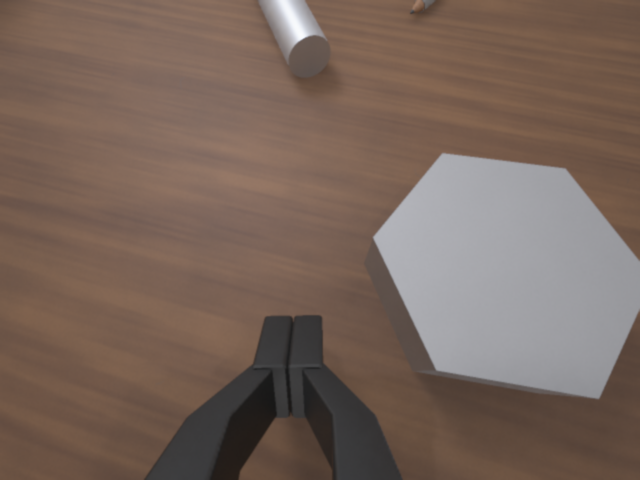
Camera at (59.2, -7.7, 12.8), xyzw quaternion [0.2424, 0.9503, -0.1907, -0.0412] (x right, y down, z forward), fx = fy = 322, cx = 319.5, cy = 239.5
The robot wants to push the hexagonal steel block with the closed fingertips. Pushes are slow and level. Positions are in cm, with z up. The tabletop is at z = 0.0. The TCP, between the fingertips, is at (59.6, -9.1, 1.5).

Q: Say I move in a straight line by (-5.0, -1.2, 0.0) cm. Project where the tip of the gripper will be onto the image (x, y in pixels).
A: (398, 244)

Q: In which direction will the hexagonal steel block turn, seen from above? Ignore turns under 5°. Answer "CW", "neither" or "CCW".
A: CW
